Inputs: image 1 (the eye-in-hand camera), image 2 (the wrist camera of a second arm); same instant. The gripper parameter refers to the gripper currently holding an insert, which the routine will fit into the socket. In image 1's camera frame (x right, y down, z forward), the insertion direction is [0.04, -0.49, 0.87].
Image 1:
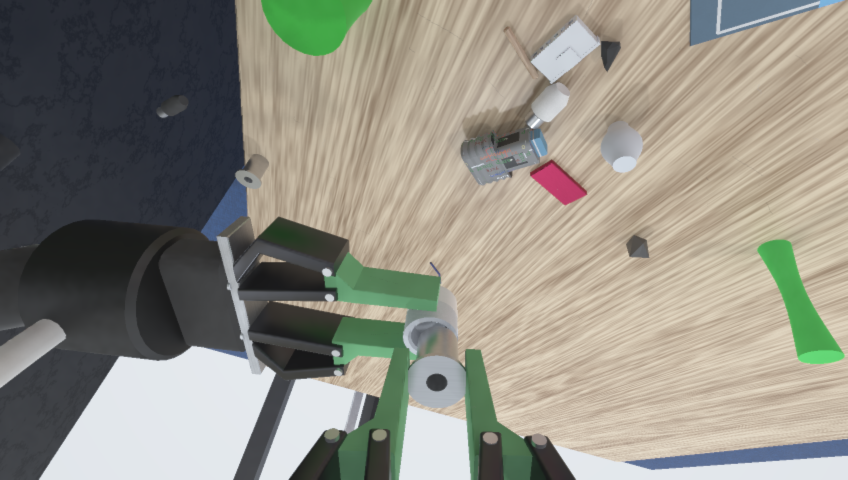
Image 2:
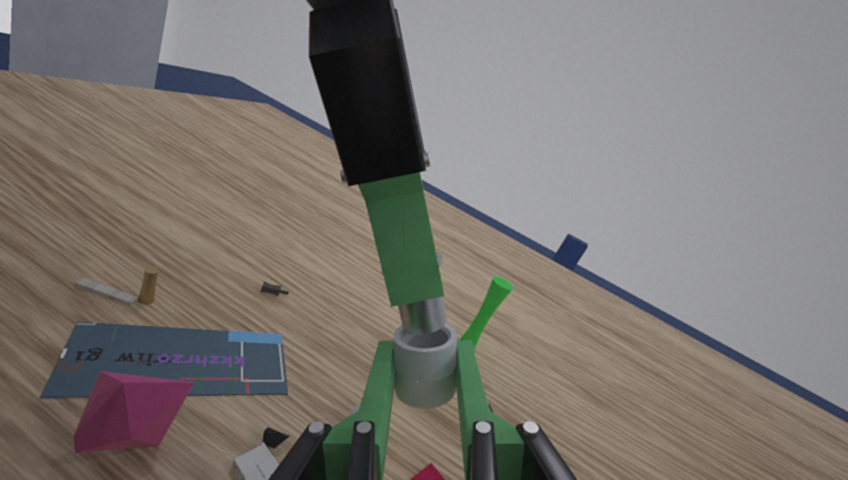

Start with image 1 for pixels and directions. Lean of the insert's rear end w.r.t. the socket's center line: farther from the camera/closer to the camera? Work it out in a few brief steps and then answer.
If it were straight, the insert would be seen about 44° from end-on
It's seen about 33° from end-on
Its rear end leans 44 - 33 = 11° closer to the camera, so its leading end points farther from the camera
Final answer: Closer

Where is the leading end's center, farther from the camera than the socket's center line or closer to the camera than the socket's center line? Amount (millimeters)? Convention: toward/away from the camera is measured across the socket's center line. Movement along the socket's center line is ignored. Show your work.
Image 1: leading end at (437, 343), socket at (430, 338)
Image 2: leading end at (424, 323), socket at (425, 334)
Let g be the gap along the axis, d the offset away from image 1's camera, and s the offset to the right in image 1
s ≈ 3.8 mm
In image 1 it looks 2.2 mm out along the axis: 0.69 g + 0.72 d - 0.01 s = 2.2
In image 2 it looks -0.1 mm across the axis (right is positive): 1.0 d + 0.01 s = -0.1
Solving: g = 3.4 mm, d = -0.1 mm
Final answer: 0.1 mm closer

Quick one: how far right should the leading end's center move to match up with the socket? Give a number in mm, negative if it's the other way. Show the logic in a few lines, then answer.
Leading end at (437, 343), socket at (430, 338)
Gap along the axis ≈ 3.4 mm
Pushed straight in, it lands at (438, 338)
Its miss has a component of 7.5 px right
Scale that way ≈ 2.0 px/mm
Offset = 7.5 / 2.0 = 3.8 mm
Final answer: -3.8

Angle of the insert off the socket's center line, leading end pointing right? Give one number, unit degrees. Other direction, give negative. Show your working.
Leading end at (437, 343)
20 mm back along its center line: (437, 369)
If it were straight, that would be at (436, 375)
The difference has a component of 0.1 px right
At about 2.24 px/mm, that's 0.1 / 2.24 = 0.0 mm
Its rear end leans asin(0.0 / 20) = 0° that way
Final answer: 0
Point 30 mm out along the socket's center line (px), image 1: (427, 387)
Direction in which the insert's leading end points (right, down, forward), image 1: [0.03, -0.31, 0.95]
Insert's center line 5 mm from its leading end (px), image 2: (422, 313)
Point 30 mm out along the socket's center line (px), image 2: (425, 269)
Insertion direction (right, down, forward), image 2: [0.00, 0.97, 0.26]
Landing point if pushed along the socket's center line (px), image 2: (424, 330)

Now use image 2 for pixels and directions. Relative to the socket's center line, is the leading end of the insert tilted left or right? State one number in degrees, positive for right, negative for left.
+11

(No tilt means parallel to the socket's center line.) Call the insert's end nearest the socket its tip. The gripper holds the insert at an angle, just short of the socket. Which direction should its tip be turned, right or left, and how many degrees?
Left, 11 degrees

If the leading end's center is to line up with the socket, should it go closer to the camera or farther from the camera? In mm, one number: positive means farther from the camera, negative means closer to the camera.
-3.8

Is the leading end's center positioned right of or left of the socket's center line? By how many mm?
0.1 mm left

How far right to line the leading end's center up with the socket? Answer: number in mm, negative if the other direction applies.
+0.1
